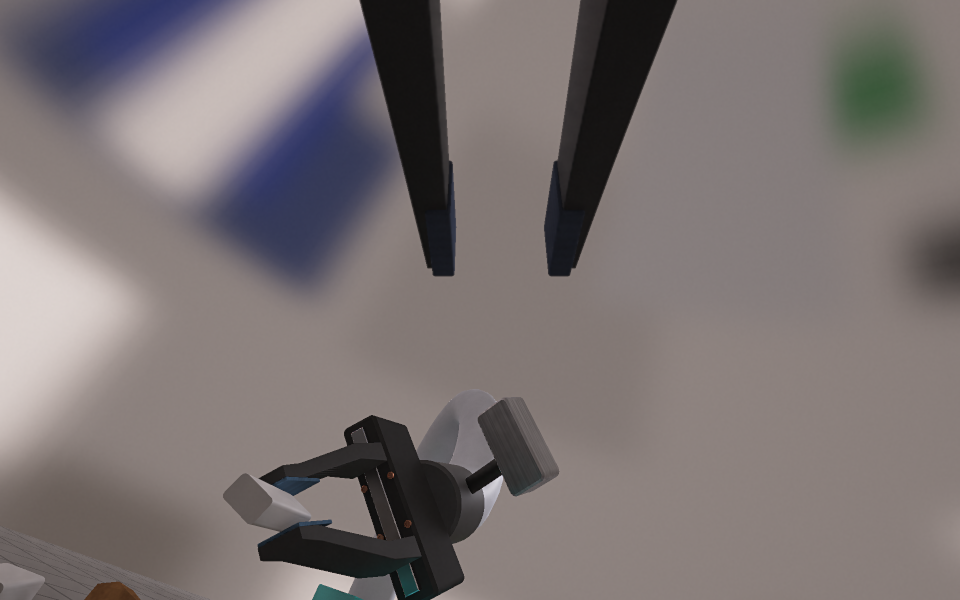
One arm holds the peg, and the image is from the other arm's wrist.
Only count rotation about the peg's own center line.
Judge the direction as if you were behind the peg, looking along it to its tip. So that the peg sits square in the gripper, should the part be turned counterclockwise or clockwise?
counterclockwise

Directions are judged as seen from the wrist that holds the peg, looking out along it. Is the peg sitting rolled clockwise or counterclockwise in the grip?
clockwise

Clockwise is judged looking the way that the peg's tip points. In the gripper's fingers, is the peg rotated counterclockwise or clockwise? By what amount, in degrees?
clockwise, 27°

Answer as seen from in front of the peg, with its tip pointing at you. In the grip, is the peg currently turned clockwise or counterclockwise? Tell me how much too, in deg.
counterclockwise, 27°
